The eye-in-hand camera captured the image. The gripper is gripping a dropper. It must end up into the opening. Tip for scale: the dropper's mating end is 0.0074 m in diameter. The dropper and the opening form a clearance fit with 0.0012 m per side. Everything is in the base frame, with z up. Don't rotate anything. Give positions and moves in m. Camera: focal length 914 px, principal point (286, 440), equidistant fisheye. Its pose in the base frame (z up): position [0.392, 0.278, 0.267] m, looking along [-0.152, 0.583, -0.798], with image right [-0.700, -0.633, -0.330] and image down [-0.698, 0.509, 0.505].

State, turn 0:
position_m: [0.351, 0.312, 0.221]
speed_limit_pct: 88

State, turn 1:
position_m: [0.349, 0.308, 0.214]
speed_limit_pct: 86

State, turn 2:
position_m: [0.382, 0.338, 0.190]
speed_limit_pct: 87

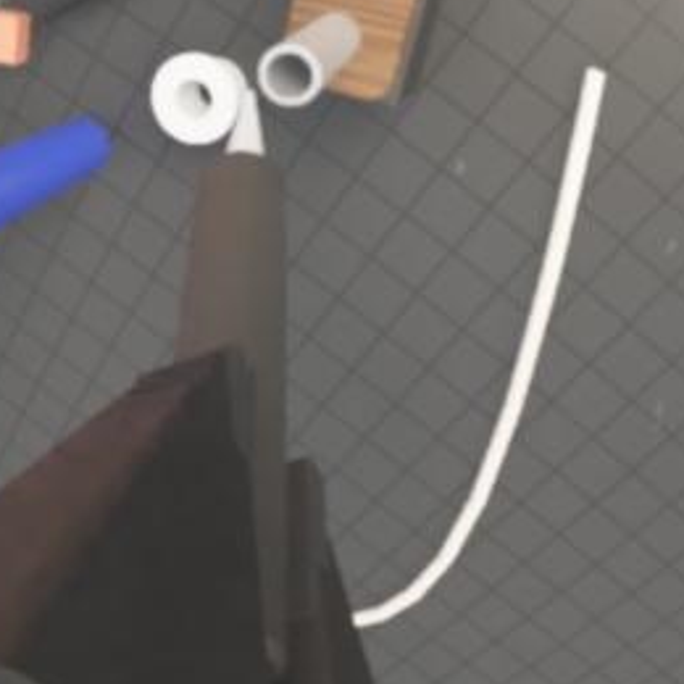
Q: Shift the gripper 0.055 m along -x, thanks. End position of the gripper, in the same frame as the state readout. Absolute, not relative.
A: [0.327, 0.338, 0.190]
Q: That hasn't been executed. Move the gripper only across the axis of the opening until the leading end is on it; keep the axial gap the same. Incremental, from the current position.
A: [-0.002, -0.001, 0.000]
